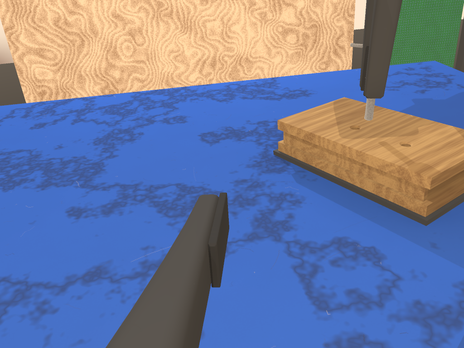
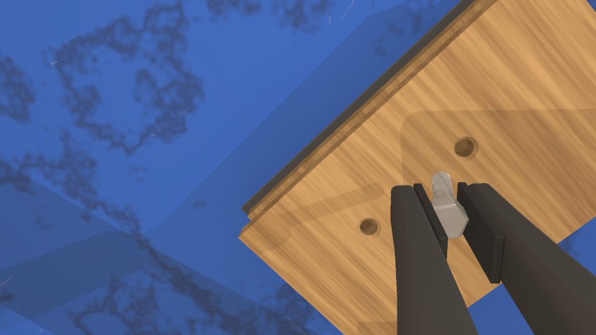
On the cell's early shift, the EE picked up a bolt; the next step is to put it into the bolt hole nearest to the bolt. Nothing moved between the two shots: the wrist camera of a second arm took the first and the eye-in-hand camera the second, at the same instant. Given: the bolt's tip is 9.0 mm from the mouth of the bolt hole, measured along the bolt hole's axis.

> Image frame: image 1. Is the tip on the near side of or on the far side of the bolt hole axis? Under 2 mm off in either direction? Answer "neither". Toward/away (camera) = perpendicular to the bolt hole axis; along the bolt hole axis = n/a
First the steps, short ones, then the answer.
Image 1: tip at (368, 118), bolt hole at (355, 127)
Image 2: tip at (441, 180), bolt hole at (465, 149)
Let g be the gap along the axis, d the offset away from image 1's camera, and s the offset to the right in image 1
s ≈ 7.2 mm
In image 1 it looks 5.6 mm out along the axis: 0.93 g + 0.37 d - 0.01 s = 5.6
In image 2 it looks 1.5 mm out along the axis: 0.38 g + 0.77 d + 0.51 s = 1.5
Solving: g = 9.0 mm, d = -7.3 mm
So: near side
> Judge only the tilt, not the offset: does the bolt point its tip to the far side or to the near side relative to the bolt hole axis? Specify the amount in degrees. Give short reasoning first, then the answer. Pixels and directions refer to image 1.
If it were straight, the bolt would be seen about 69° from end-on
It's seen about 59° from end-on
Its back end leans 69 - 59 = 10° to the near side, so its tip points to the far side
So: 10 degrees to the far side
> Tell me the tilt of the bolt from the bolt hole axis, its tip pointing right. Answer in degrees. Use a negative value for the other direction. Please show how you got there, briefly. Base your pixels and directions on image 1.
Tip at (368, 118)
10 mm back along its center line: (370, 103)
If it were straight, that would be at (369, 102)
The difference has a component of 0.6 px right
At about 1.78 px/mm, that's 0.6 / 1.78 = 0.3 mm
Its back end leans asin(0.3 / 10) = 2° that way, so its tip points left
So: -2
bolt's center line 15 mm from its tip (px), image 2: (443, 200)
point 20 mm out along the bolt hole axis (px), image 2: (489, 171)
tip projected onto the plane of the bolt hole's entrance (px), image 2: (433, 169)
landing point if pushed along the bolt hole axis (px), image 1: (367, 132)
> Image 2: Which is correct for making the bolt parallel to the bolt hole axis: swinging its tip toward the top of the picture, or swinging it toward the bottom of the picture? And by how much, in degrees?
1 degree down
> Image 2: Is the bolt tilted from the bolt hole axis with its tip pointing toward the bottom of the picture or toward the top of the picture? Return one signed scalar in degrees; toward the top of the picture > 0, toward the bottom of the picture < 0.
1
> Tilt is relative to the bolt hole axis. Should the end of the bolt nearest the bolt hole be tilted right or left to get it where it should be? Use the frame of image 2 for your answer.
left
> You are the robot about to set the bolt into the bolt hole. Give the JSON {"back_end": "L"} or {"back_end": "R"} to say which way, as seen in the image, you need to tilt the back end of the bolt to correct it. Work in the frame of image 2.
{"back_end": "R"}
